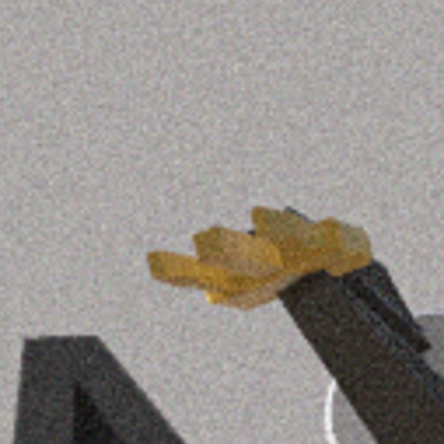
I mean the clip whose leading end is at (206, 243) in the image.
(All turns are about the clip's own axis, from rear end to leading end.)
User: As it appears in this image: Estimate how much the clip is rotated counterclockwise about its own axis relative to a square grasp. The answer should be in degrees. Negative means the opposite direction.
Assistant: -18

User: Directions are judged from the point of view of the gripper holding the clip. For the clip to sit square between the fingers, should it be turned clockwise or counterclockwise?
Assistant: Clockwise

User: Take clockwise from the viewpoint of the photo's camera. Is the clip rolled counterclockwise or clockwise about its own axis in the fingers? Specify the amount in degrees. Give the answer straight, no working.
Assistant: 18 deg clockwise
